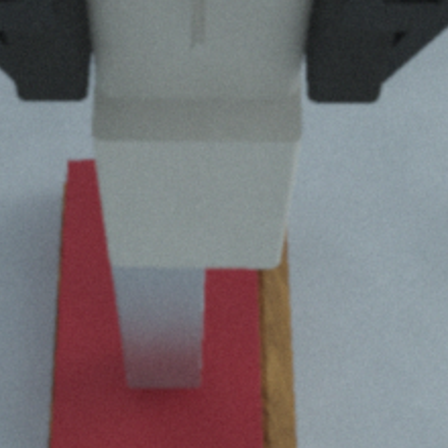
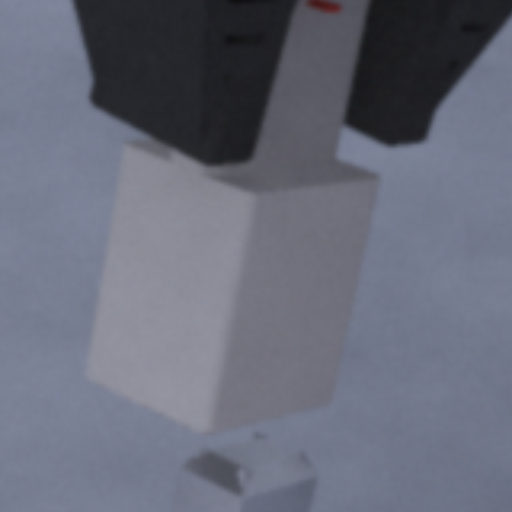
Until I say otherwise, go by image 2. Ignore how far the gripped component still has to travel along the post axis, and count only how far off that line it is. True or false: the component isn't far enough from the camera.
True
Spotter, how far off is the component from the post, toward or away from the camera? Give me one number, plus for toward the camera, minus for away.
+2.0 mm
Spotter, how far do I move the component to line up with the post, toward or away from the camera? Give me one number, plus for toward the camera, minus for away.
-2.0 mm
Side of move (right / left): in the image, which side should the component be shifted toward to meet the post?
Right
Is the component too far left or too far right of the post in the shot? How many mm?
Left, 5.5 mm
